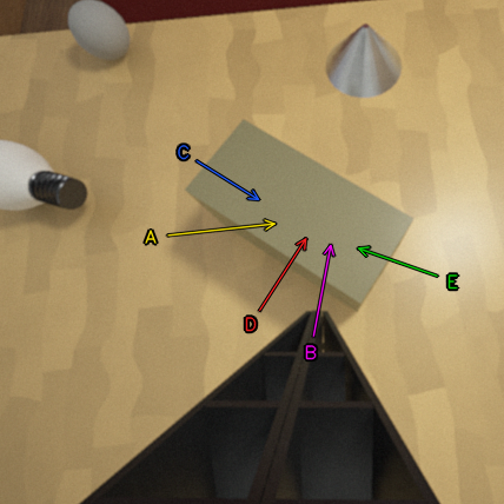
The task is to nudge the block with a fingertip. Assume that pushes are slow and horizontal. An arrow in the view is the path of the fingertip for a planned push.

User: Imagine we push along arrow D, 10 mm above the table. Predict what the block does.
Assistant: It slides along with almost no turn.
